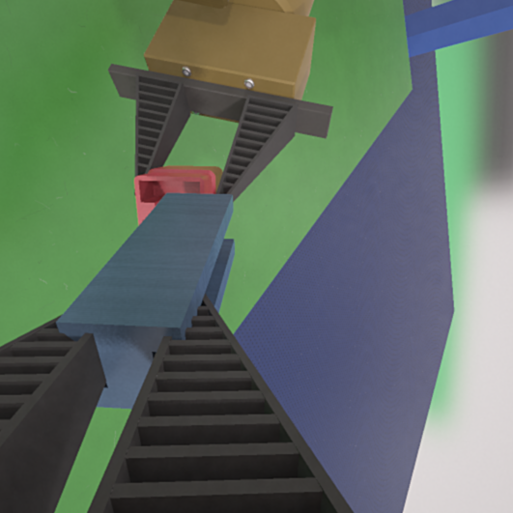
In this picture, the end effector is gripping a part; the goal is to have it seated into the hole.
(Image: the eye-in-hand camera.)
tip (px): [202, 224]
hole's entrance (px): [171, 211]
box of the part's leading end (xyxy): [168, 192, 234, 253]
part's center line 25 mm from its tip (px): [185, 257]
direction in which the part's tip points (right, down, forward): [0.06, -0.53, 0.85]
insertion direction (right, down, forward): [0.03, -0.35, 0.94]
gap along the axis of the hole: 28.8 mm
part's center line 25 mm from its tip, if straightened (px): [186, 241]
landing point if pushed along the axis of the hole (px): [214, 210]

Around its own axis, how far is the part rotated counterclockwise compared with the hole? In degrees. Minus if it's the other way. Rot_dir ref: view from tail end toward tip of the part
0

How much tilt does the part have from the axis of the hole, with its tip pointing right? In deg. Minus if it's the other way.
+2

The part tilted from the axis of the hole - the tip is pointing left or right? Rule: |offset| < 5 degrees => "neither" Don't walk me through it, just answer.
neither

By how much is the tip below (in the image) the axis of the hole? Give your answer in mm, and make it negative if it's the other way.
-0.6

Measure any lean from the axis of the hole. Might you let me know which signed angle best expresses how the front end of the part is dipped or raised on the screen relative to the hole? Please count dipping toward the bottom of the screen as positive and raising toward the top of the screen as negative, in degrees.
-12°

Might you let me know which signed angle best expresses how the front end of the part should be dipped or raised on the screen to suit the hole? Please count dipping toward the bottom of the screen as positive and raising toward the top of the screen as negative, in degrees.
+12°

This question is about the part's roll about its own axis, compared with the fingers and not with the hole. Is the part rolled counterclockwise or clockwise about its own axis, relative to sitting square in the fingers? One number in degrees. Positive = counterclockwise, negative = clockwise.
+1

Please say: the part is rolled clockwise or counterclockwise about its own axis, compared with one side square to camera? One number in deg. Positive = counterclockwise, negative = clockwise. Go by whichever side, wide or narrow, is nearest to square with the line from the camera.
+28
